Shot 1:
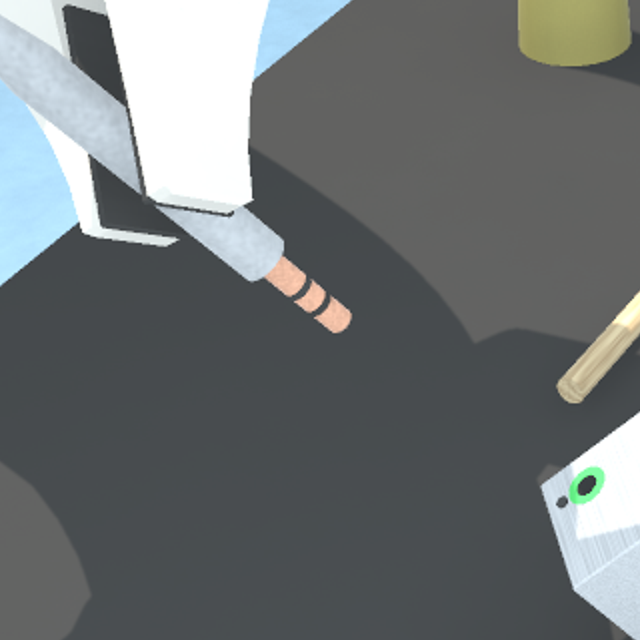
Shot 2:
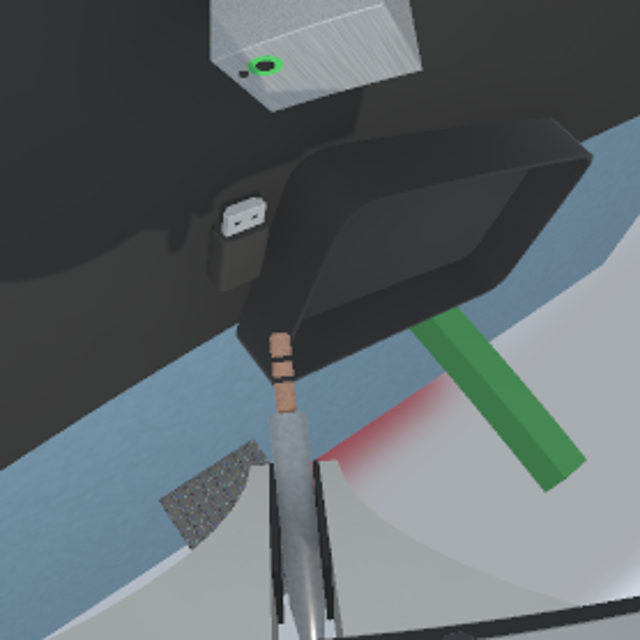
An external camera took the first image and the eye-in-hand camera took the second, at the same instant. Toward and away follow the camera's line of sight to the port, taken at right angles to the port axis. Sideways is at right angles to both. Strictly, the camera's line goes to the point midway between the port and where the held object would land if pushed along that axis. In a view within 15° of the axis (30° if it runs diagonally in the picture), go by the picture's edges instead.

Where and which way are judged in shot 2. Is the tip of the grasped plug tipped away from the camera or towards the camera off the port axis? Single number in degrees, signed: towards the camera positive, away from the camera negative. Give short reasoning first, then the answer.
Tip at (279, 333)
50 mm back along its center line: (309, 614)
If it were straight, that would be at (306, 618)
The difference has a component of 2.9 px away from the camera
At about 1.43 px/mm, that's 2.9 / 1.43 = 2.0 mm
Its back end leans asin(2.0 / 50) = 2° that way, so its tip points towards the camera
Answer: 2
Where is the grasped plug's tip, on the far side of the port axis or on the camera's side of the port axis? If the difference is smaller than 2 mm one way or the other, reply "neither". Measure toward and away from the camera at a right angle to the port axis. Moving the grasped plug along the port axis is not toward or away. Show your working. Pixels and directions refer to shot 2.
Shot 2: tip at (279, 333), port at (265, 65)
Shot 1: tip at (343, 323), port at (586, 485)
Let g be the gap along the axis, d the offset away from shot 2's camera, and s the offset to the right in shot 2
s ≈ -1.1 mm
In shot 2 it looks 45.5 mm out along the axis: 0.82 g + 0.57 d = 45.5
In shot 1 it looks 37.3 mm out along the axis: 0.78 g - 0.44 d - 0.44 s = 37.3
Solving: g = 50.9 mm, d = 6.6 mm
Answer: far side
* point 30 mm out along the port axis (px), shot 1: (462, 373)
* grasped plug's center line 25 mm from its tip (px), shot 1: (197, 203)
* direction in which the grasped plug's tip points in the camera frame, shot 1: [0.57, 0.50, 0.65]
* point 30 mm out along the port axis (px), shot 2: (275, 208)
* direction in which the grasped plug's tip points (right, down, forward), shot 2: [-0.10, -0.99, 0.00]
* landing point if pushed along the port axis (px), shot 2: (260, 84)
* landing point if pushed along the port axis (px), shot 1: (574, 522)
